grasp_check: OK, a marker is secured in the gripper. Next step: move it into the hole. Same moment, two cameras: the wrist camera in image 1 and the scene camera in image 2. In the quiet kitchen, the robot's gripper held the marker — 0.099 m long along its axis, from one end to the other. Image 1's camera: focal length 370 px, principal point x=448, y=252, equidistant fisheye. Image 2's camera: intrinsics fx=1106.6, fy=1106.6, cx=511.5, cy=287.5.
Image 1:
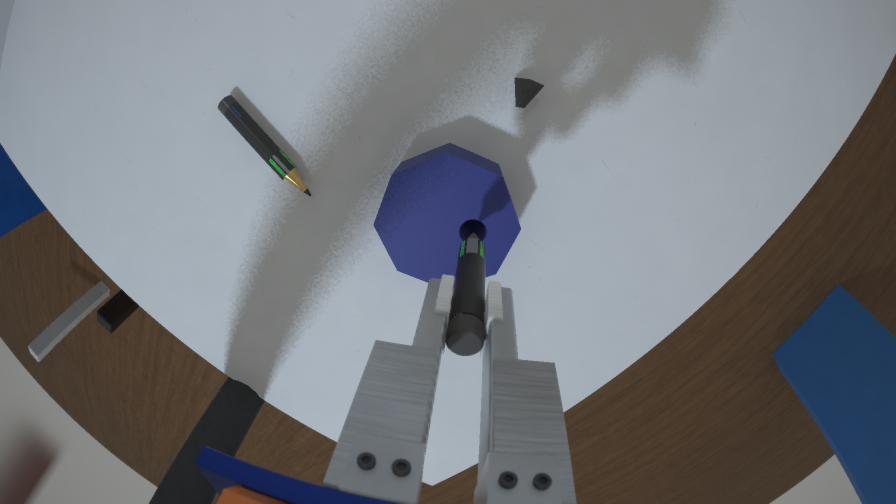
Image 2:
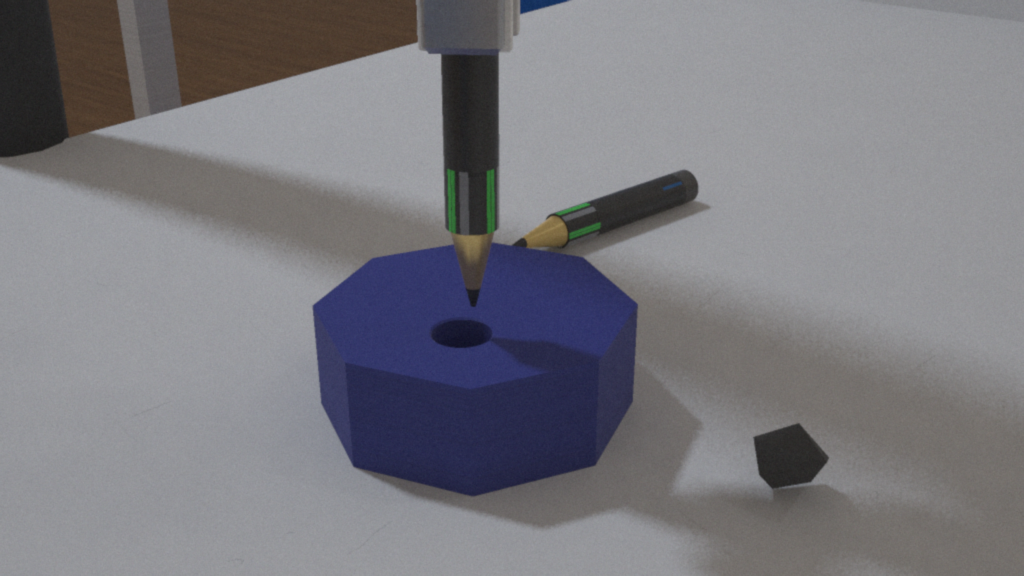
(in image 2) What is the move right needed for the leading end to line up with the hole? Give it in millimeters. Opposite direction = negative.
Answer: -3.2

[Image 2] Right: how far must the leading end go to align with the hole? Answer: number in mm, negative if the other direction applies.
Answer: -3.2

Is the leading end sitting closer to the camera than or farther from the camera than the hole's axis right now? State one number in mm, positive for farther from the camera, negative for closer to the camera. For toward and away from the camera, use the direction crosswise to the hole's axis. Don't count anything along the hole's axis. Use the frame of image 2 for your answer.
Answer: -0.5

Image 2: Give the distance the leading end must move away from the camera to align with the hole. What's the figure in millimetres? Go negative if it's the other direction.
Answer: +0.5

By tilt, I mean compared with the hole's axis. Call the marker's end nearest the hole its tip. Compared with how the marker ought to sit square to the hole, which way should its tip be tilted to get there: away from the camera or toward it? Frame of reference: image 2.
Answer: Away from the camera

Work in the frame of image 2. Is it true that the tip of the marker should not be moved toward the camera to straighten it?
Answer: Yes
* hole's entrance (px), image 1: x=473, y=232
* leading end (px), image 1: x=473, y=232
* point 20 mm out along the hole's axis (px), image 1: x=473, y=246
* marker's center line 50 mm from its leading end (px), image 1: x=470, y=275
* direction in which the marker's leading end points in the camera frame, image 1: [0.09, -0.45, 0.89]
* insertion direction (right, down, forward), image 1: [0.06, -0.46, 0.89]
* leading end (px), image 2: x=473, y=306
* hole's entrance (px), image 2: x=461, y=332
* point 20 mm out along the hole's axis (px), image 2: x=460, y=264
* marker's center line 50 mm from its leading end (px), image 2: x=470, y=123
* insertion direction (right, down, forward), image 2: [0.00, 0.90, 0.44]
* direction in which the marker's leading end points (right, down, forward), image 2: [0.00, 0.92, 0.40]
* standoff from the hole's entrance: 8.0 mm
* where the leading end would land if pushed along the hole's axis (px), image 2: x=473, y=332
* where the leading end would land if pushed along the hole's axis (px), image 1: x=473, y=227

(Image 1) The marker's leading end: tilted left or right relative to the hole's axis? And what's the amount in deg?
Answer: right, 2 degrees
